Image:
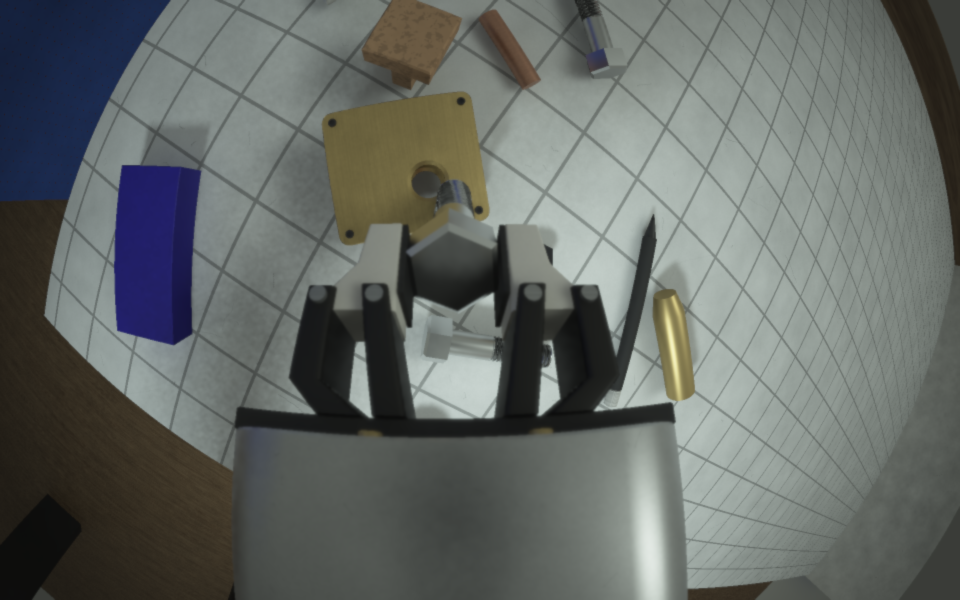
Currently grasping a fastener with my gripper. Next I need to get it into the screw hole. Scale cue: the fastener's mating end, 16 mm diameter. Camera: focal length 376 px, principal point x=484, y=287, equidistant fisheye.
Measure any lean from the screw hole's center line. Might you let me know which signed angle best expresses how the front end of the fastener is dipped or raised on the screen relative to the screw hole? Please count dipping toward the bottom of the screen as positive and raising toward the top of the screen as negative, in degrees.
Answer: -19°
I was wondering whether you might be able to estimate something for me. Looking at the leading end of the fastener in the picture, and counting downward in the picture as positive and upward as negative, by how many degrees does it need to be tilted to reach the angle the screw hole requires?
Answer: +19°
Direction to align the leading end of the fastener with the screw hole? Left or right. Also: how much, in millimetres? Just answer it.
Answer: 11.9 mm left
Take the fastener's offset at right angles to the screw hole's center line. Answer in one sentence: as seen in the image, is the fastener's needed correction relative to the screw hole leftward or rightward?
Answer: Its needed correction is leftward.
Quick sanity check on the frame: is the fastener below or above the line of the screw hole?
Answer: Below
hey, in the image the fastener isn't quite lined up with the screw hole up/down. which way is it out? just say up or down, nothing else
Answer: down
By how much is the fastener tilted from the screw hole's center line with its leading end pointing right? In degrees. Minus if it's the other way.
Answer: 6
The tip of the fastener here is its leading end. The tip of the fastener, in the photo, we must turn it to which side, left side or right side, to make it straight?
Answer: left
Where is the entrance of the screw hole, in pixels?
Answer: x=428, y=180
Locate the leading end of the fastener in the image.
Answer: x=454, y=194
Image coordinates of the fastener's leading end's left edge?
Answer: x=438, y=194
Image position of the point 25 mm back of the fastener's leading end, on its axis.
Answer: x=453, y=211
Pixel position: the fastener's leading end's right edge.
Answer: x=469, y=195
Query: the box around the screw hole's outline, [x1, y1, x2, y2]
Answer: [411, 163, 445, 197]
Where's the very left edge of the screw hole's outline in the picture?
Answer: x=411, y=181
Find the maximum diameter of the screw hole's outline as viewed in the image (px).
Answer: 34
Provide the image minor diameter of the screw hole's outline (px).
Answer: 34
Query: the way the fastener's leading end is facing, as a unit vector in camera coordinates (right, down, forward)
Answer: [-0.07, -0.50, 0.86]
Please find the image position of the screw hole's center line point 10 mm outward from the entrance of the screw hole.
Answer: x=429, y=178
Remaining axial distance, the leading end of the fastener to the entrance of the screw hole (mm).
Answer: Can't tell exactly when looking along the axis: probably 0 to 19 mm. A look from the side would settle it.
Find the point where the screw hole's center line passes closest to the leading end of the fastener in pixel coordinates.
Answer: x=428, y=180
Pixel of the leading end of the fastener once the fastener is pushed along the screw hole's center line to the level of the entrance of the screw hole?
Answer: x=453, y=195
